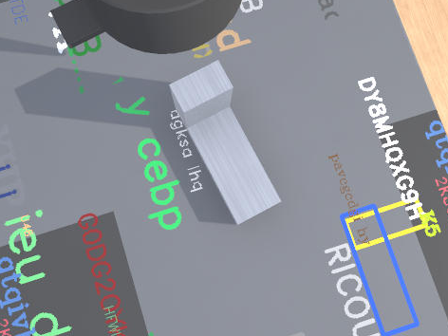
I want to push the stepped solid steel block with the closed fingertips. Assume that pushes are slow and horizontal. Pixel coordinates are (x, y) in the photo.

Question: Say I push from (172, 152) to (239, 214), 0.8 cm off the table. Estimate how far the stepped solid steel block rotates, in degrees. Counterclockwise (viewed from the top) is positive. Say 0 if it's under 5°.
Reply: 6
